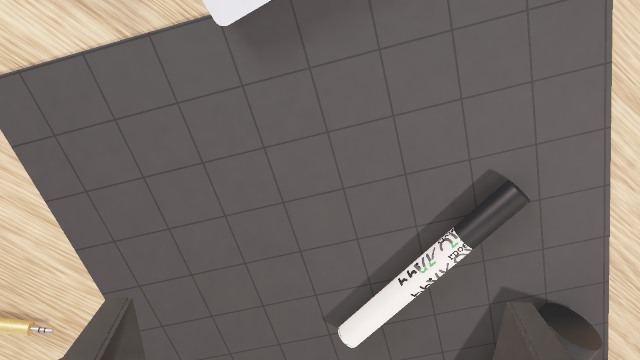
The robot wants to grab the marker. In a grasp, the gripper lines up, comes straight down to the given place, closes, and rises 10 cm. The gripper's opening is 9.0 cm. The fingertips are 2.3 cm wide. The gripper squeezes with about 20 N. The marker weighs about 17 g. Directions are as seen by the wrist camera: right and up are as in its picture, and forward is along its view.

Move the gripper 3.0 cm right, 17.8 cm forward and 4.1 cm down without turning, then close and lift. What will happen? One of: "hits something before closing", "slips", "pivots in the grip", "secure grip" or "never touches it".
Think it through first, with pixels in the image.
Open fingertips: (295, 306) and (439, 308)
Their height above the table: 0.7 cm
Way in: clear.
The fingers overlap it by 0.9 cm from their tips.
Width at the pads: 4.1 cm
Once gripped, the pads press on it head-on.
Weight: about 17 g
Center of mass: (426, 269), 4.0 cm horizontally from the middle of where it's gripped
The pads can hold that.
Answer: secure grip

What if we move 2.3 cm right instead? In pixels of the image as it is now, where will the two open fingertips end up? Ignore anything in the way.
(230, 332) and (587, 336)

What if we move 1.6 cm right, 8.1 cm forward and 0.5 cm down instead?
(251, 282) and (464, 284)
